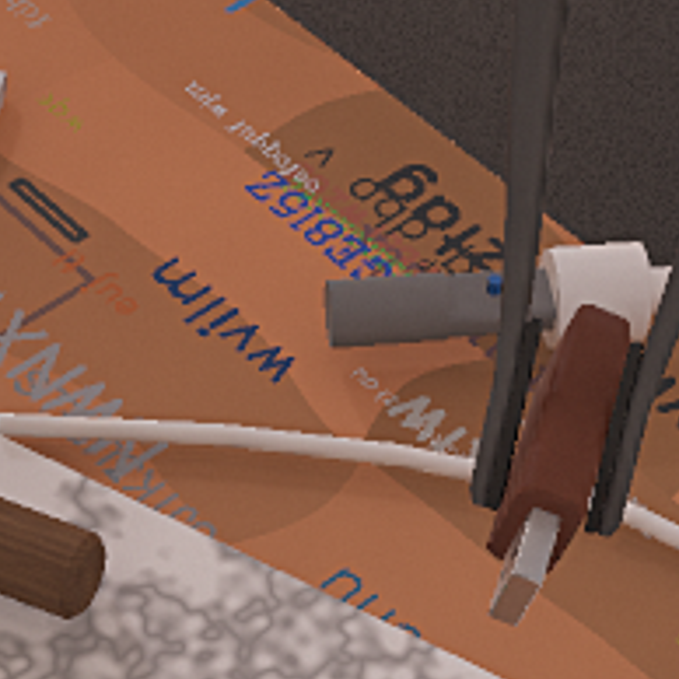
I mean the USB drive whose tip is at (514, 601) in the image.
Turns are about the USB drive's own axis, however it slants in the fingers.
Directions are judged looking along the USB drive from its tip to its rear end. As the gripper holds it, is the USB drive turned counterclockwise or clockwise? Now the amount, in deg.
Clockwise, 13 degrees

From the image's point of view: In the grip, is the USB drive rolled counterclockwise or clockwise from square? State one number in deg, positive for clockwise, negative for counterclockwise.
13
